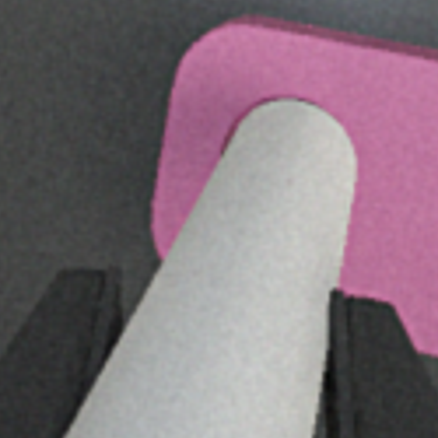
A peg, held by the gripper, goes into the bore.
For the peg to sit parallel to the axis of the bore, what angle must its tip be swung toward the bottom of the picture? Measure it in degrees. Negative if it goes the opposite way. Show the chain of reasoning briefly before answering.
Tip at (294, 155)
30 mm back along its center line: (245, 297)
If it were straight, that would be at (280, 239)
The difference has a component of 62.7 px toward the bottom of the picture
At about 12.48 px/mm, that's 62.7 / 12.48 = 5.0 mm
Its back end leans asin(5.0 / 30) = 10° that way, so its tip points toward the top of the picture
Final answer: 10

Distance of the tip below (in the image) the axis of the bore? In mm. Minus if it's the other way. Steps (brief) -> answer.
Tip at (294, 155), bore at (286, 164)
Gap along the axis ≈ 4.6 mm
Pushed straight in, it lands at (296, 146)
Its miss has a component of 18.3 px toward the top of the picture
Scale that way ≈ 8.31 px/mm
Offset = 18.3 / 8.31 = 2.2 mm
Final answer: -2.2

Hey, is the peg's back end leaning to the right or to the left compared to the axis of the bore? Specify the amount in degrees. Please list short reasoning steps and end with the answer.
Tip at (294, 155)
30 mm back along its center line: (245, 297)
If it were straight, that would be at (280, 239)
The difference has a component of 36.7 px to the left
At about 11.76 px/mm, that's 36.7 / 11.76 = 3.1 mm
Its back end leans asin(3.1 / 30) = 6° that way, so its tip points to the right
Final answer: Left, 6 deg
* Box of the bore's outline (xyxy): [220, 95, 354, 234]
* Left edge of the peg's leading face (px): (250, 151)
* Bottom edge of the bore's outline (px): (287, 234)
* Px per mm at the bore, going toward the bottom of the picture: 8.3
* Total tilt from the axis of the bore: 11 deg
